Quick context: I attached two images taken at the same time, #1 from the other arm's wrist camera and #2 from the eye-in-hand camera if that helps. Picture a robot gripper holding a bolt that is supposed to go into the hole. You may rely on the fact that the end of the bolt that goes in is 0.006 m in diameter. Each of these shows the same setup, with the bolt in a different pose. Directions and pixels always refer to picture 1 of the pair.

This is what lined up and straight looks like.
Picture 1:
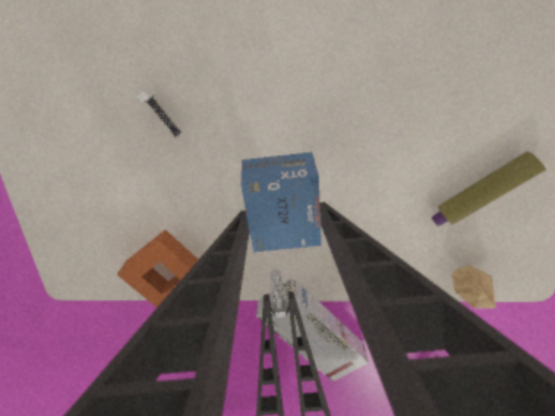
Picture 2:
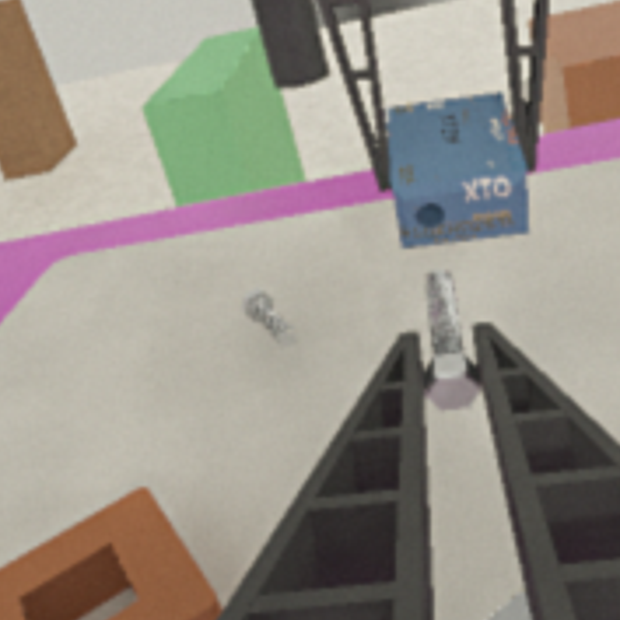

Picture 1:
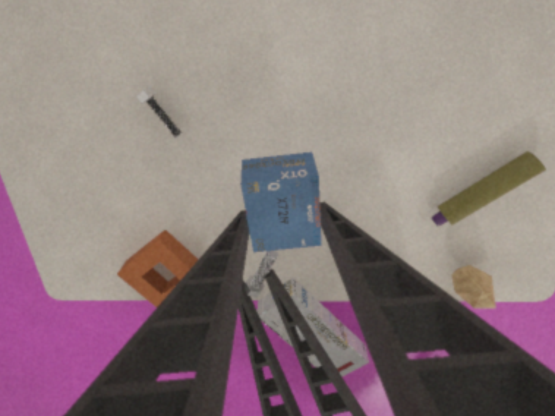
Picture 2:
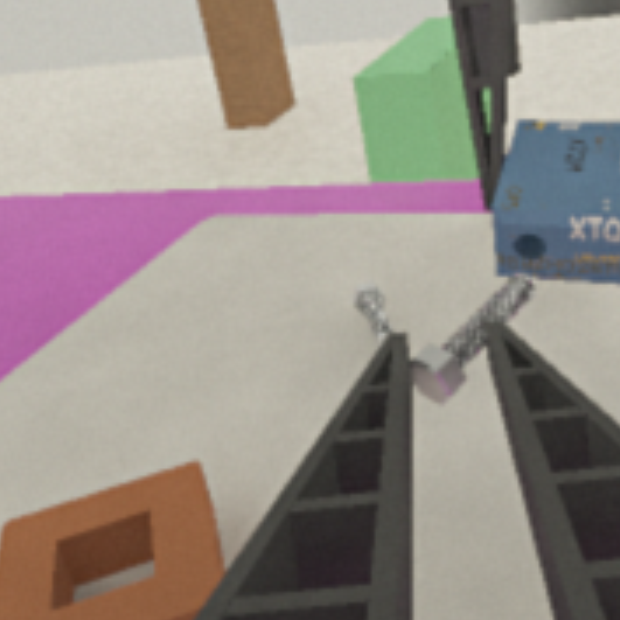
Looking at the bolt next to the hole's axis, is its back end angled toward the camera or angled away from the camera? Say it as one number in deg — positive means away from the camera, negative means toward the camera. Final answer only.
5

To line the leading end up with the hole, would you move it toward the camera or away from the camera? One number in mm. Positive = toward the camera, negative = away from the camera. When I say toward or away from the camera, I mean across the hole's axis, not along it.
1.9

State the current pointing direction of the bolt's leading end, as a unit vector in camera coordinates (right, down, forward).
[0.34, -0.77, -0.54]
